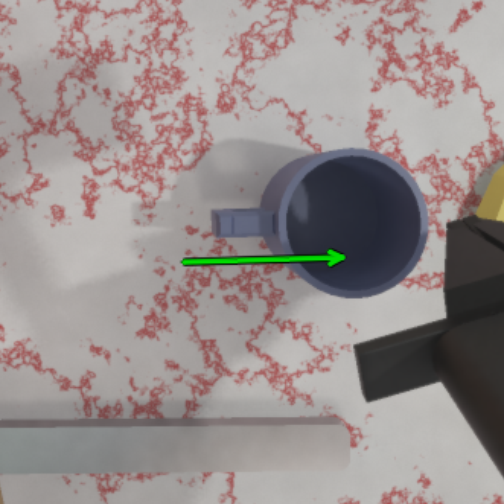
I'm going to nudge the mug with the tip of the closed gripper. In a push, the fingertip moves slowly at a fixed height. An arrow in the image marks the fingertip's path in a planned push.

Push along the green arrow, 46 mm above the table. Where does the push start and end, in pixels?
From (184, 262) to (342, 257)

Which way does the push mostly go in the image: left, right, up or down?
right

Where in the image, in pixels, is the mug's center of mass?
(320, 218)

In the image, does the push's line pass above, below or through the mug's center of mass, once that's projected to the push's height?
Below it

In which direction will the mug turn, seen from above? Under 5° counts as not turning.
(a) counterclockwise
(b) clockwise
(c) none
a
